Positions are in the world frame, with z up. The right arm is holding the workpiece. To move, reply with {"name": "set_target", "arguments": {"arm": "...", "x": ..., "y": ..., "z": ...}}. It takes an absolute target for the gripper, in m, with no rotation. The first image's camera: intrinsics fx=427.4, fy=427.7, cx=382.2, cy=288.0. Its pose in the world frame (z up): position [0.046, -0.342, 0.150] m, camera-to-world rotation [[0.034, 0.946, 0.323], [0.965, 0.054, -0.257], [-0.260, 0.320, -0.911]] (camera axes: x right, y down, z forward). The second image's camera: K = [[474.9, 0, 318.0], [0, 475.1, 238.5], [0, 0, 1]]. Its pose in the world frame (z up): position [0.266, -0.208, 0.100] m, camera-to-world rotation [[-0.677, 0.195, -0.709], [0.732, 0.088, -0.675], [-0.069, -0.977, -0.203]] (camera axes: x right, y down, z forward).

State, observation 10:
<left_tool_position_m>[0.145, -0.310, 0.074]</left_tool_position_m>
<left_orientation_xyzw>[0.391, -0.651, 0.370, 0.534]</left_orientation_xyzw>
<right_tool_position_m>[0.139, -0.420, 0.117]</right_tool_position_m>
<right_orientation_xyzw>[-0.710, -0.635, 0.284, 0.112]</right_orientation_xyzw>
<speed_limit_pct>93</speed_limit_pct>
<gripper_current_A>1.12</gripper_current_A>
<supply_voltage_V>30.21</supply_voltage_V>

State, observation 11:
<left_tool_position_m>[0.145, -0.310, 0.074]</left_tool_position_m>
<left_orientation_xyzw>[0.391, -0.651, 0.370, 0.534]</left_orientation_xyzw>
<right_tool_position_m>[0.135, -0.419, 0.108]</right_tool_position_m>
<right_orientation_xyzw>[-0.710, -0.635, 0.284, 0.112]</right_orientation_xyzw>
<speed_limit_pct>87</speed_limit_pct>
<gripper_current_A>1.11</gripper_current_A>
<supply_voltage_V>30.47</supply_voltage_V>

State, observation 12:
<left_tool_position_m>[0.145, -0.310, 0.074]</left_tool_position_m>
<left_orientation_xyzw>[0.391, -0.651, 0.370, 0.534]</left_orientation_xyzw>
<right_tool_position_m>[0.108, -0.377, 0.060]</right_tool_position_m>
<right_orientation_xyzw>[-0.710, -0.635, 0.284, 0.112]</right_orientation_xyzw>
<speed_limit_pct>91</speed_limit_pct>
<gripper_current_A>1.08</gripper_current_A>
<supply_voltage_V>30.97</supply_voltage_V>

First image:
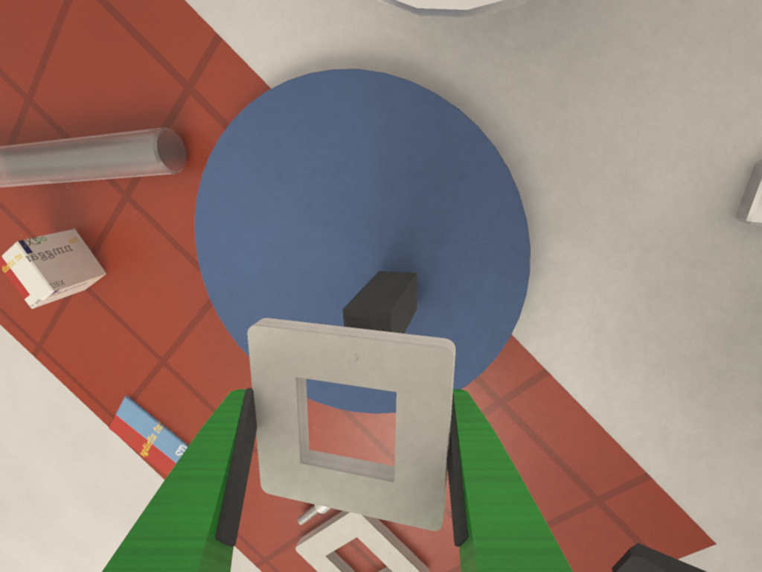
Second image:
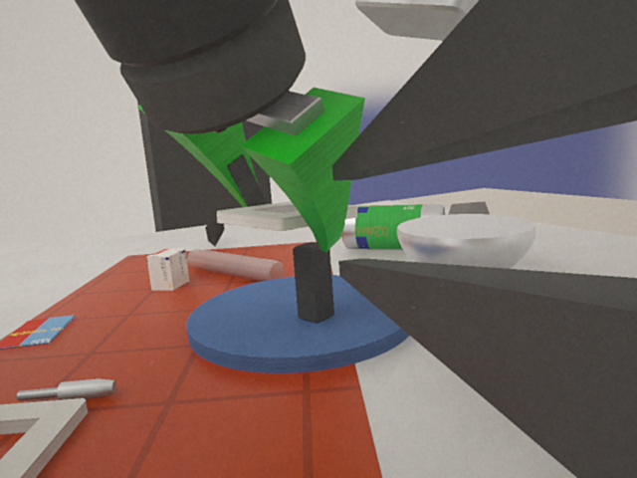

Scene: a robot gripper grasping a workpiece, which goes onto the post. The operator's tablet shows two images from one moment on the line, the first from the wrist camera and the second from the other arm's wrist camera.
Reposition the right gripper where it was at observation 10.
{"name": "set_target", "arguments": {"arm": "right", "x": 0.139, "y": -0.420, "z": 0.117}}
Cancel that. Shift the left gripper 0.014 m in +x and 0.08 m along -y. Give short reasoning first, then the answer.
Now at [0.145, -0.310, 0.074]
Move by [0.014, -0.080, 0.000]
x: 0.145 + 0.014 = 0.159
y: -0.310 - 0.080 = -0.390
z: 0.074 + 0.000 = 0.074
Answer: {"name": "set_target", "arguments": {"arm": "left", "x": 0.159, "y": -0.390, "z": 0.074}}
